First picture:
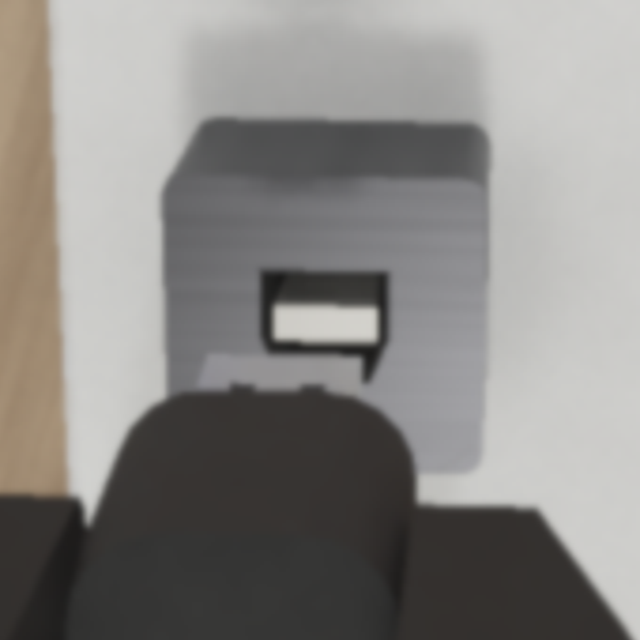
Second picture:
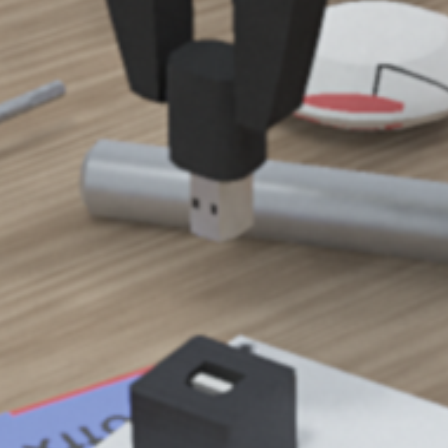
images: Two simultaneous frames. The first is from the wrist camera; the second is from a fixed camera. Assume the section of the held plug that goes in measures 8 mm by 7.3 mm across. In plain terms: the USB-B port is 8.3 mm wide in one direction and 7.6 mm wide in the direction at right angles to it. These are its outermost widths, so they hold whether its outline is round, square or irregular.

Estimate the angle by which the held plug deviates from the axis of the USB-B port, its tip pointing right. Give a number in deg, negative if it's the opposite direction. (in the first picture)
-1

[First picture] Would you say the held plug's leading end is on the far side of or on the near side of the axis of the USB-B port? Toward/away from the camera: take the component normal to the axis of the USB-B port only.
Near side

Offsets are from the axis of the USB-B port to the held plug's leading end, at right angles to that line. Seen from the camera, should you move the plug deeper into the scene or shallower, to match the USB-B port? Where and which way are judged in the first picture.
Deeper
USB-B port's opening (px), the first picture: (324, 327)
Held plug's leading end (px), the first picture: (285, 419)
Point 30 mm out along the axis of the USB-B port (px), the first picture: (278, 502)
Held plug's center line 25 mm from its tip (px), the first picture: (243, 617)
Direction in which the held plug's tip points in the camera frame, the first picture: [-0.02, -0.32, 0.95]
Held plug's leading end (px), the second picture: (219, 228)
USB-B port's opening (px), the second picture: (212, 378)
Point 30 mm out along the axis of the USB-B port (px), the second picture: (206, 215)
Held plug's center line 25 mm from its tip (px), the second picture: (216, 84)
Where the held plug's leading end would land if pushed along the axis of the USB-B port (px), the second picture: (224, 369)
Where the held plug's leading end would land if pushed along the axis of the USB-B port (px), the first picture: (324, 280)
